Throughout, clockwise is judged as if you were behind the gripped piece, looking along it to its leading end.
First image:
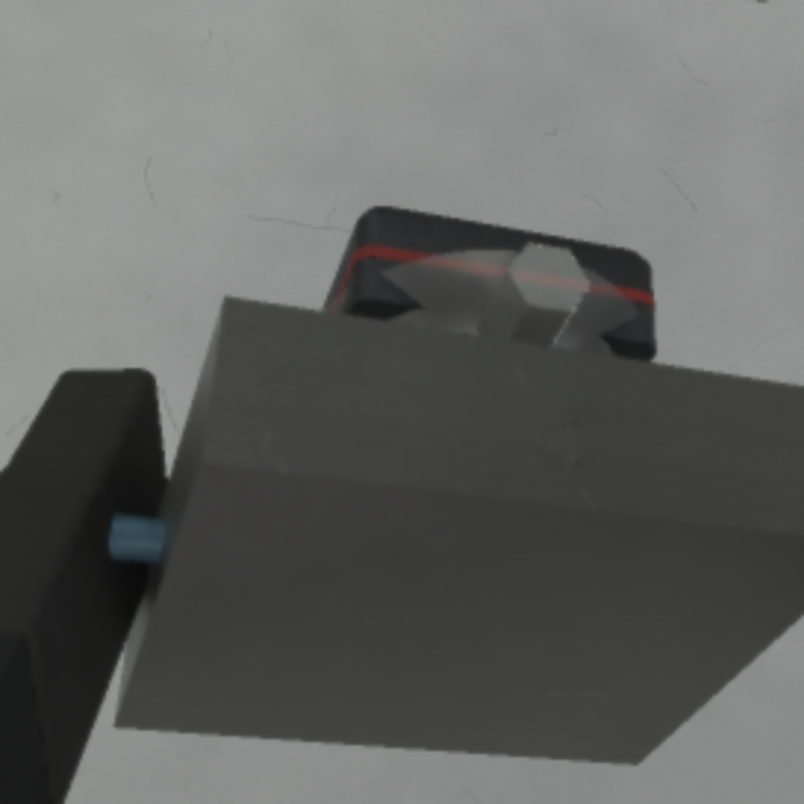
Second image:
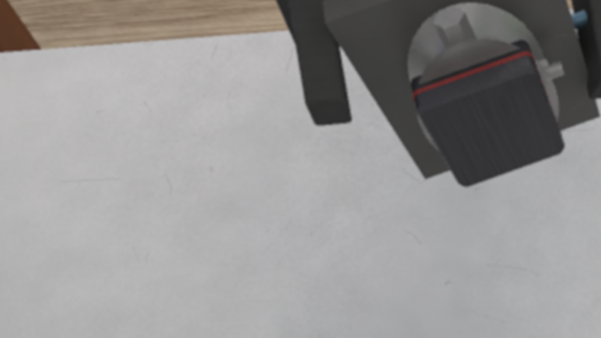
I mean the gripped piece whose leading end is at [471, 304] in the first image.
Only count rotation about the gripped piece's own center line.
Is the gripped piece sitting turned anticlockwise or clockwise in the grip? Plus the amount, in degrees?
18° clockwise
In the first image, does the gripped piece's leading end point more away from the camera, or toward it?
Away
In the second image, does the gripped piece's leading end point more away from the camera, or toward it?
Toward
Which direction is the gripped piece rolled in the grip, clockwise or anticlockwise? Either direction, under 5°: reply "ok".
Clockwise
